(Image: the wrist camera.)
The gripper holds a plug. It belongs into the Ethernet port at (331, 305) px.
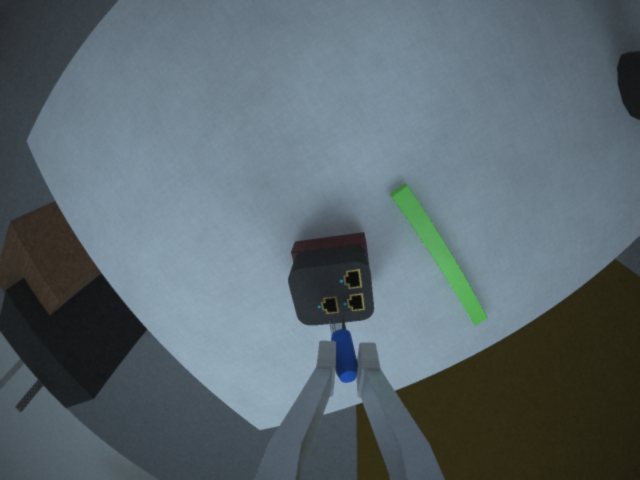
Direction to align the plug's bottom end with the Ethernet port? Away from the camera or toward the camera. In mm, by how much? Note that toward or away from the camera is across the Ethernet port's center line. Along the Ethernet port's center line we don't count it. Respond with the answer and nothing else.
toward, 4.6 mm

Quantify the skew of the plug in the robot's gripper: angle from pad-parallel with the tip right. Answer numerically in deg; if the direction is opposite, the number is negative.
-9

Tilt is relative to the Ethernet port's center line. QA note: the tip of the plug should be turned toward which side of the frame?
Right

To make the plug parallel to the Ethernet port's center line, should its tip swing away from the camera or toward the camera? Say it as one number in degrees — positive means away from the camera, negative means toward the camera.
6

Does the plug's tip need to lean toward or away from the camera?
It needs to lean away from the camera.
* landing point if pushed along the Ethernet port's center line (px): (337, 310)

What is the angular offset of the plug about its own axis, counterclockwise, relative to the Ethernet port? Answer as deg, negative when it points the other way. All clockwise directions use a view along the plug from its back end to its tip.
-12
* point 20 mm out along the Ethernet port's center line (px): (330, 323)
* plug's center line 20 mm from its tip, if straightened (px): (337, 340)
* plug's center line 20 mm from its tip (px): (341, 342)
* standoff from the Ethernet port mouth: 12.0 mm
